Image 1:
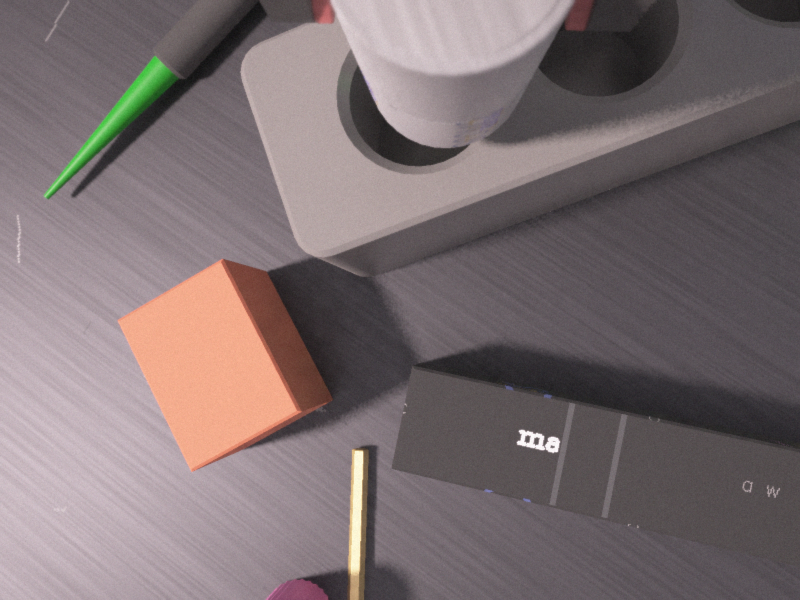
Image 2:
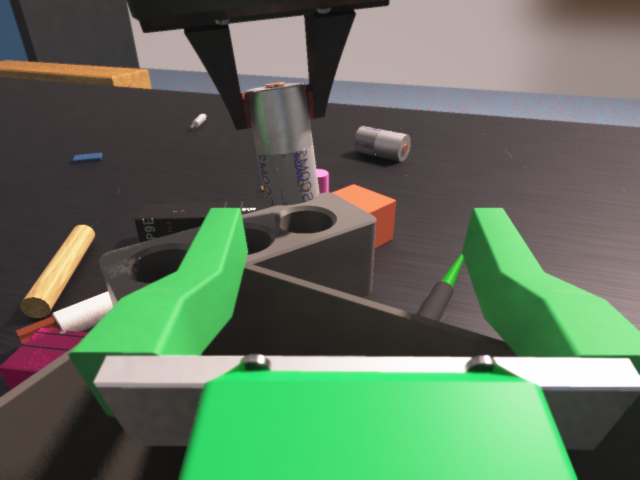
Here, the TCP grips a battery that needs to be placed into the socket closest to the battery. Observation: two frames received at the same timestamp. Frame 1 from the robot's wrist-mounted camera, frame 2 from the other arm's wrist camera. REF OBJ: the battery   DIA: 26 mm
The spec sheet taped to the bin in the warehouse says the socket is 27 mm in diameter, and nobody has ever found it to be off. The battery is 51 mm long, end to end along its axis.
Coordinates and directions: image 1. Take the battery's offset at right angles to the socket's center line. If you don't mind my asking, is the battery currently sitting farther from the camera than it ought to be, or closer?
closer

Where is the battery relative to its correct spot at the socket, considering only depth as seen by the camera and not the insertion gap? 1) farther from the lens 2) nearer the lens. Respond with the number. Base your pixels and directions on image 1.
2

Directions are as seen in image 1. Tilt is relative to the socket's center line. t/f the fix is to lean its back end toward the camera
false

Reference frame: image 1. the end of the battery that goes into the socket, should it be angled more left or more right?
right

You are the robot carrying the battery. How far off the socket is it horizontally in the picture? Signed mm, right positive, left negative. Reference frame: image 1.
+5.6 mm

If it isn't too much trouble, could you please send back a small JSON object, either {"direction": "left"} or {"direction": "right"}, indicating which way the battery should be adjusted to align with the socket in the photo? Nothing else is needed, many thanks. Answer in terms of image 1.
{"direction": "left"}
